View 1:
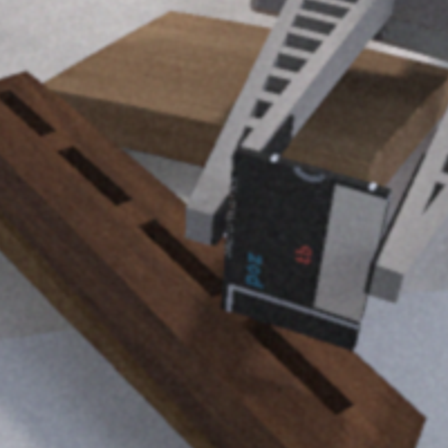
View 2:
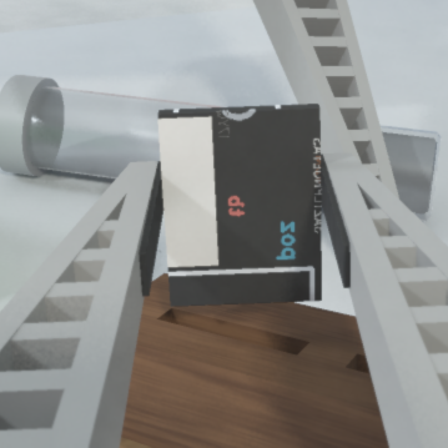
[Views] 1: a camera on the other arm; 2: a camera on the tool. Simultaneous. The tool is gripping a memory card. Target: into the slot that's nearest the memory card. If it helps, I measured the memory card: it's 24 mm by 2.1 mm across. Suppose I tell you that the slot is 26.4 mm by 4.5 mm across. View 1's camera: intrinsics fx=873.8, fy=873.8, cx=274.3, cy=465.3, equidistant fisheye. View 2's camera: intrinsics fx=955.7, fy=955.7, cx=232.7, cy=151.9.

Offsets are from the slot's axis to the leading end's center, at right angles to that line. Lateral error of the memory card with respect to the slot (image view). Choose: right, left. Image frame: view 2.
Right

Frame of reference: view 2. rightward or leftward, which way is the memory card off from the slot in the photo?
rightward

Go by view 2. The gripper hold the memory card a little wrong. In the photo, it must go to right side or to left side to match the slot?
Left side

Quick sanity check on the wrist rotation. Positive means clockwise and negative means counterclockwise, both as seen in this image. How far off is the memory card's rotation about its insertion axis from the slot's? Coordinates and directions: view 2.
-31°

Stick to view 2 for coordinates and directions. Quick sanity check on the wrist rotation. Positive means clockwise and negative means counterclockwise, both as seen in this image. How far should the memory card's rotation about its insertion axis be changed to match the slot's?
31°

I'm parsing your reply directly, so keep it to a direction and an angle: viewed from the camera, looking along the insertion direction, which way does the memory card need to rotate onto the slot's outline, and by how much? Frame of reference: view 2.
clockwise 31°

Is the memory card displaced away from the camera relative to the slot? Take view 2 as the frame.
No
